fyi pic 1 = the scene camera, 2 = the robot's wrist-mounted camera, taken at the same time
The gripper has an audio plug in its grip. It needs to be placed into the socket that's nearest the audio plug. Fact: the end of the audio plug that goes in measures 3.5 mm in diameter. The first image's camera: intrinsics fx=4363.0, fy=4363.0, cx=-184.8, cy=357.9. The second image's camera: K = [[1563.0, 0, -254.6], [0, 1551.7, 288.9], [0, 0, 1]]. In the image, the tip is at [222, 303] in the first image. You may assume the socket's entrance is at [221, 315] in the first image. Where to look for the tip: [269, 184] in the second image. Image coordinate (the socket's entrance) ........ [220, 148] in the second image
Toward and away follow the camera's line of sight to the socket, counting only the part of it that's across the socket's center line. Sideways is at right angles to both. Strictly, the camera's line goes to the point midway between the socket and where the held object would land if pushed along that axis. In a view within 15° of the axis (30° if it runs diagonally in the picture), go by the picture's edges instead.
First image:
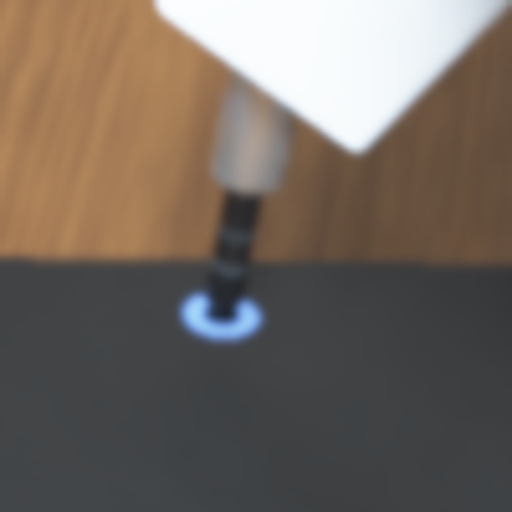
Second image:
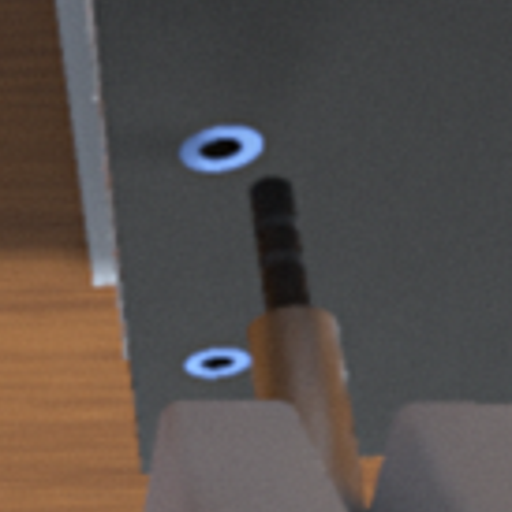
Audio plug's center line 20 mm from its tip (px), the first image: [258, 115]
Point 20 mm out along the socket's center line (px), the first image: [241, 131]
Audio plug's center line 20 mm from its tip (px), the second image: [301, 395]
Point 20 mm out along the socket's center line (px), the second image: [253, 360]
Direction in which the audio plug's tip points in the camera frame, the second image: [0.05, -0.85, 0.52]
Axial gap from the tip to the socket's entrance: 3.7 mm
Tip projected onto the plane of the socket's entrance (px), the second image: [263, 147]
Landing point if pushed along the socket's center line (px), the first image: [218, 336]
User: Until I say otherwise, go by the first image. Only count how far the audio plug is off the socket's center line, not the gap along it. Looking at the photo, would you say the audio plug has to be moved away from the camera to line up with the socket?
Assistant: Yes
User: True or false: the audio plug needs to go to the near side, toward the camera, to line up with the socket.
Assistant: False
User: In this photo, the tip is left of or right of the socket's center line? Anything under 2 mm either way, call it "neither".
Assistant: neither
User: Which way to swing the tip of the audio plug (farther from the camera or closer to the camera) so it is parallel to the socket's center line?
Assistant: Farther
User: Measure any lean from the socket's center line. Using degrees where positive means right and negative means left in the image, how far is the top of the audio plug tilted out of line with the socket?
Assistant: 4°
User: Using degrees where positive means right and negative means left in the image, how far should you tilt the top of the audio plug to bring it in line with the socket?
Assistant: -4°
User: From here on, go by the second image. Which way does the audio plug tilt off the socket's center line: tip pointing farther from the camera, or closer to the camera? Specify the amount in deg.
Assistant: Farther, 4°
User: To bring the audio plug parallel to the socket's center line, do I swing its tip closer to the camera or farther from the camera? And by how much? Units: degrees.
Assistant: Closer, 4°
